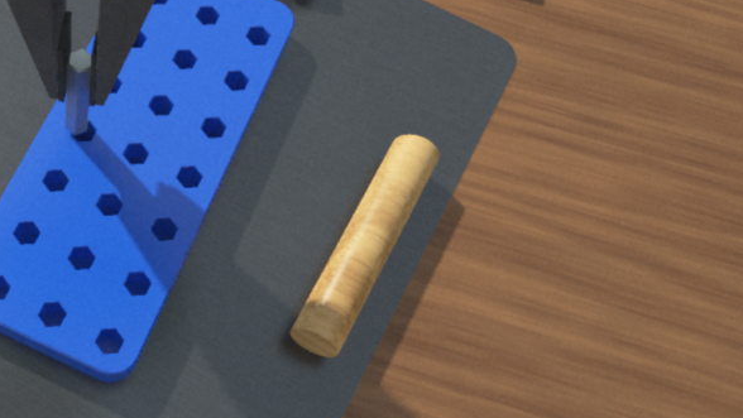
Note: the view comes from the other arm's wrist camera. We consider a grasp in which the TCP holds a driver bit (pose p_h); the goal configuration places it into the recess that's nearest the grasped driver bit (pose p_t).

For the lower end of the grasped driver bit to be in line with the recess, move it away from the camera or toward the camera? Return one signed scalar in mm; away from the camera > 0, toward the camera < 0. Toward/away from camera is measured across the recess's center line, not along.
-1.4
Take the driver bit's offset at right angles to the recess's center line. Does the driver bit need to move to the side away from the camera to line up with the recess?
No
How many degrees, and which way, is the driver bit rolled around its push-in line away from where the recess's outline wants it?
16.9° counterclockwise.
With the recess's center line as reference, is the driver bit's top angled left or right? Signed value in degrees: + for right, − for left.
1.2
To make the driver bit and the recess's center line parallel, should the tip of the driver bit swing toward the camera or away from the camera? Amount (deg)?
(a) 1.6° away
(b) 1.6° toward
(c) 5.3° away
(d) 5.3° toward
b
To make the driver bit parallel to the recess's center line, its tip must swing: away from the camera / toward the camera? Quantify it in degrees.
Toward, 1.6°
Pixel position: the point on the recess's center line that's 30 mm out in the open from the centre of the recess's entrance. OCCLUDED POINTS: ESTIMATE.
(85, 86)
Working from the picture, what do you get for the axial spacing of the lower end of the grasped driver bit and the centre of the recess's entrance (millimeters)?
1.8 mm
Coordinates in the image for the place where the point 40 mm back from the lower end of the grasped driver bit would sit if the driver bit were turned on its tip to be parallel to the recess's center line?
(77, 63)
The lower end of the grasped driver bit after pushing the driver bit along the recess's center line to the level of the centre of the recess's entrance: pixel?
(76, 127)
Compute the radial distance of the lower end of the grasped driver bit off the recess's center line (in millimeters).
3.2 mm
